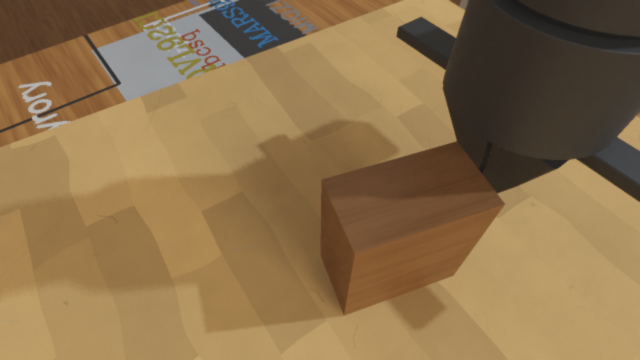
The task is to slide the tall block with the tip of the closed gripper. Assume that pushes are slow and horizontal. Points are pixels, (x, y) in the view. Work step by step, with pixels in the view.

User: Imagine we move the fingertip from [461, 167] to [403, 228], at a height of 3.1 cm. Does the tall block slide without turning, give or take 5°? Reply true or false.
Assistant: Center of mass: [396, 234]
The line of the push goes through the center of mass.
That leaves almost no lever to turn it.
Answer: true
